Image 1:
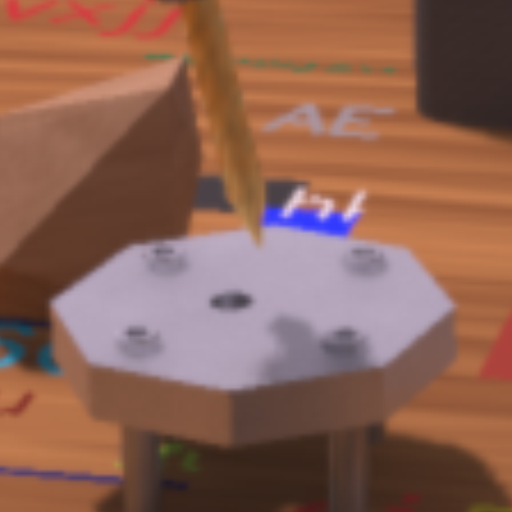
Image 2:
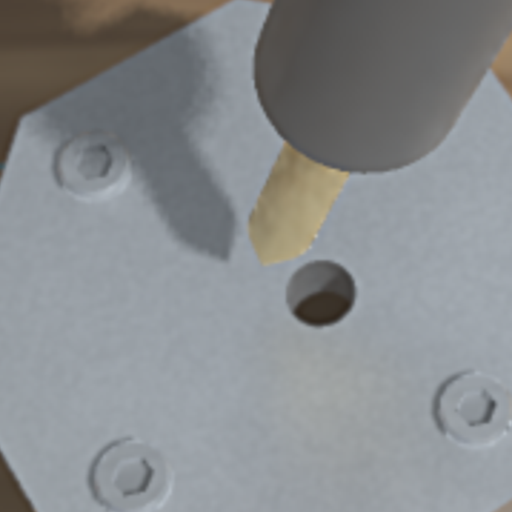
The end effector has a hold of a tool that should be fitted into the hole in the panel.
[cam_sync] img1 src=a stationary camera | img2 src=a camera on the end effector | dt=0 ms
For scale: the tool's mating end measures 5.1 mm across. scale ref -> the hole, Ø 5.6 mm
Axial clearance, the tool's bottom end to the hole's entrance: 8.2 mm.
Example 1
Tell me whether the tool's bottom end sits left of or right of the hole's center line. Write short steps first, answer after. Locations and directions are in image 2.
Bottom at (264, 261), hole at (320, 293)
Gap along the axis ≈ 8.2 mm
Pushed straight in, it lands at (270, 295)
Its miss has a component of 50.5 px left
Scale that way ≈ 12.72 px/mm
Offset = 50.5 / 12.72 = 4.0 mm
So: Left

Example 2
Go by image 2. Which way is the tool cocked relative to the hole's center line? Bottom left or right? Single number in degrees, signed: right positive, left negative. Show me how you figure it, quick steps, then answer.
Bottom at (264, 261)
30 mm back along its center line: (338, 116)
If it were straight, that would be at (240, 111)
The difference has a component of 96.1 px right
At about 15.14 px/mm, that's 96.1 / 15.14 = 6.3 mm
Its top leans asin(6.3 / 30) = 12° that way, so its bottom points left
So: -12
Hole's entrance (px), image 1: (231, 301)
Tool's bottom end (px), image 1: (259, 245)
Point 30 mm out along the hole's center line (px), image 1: (225, 86)
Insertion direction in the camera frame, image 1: [0.01, 0.97, 0.25]
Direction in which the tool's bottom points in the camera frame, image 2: [-0.33, 0.46, 0.82]
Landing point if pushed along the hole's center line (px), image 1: (261, 303)
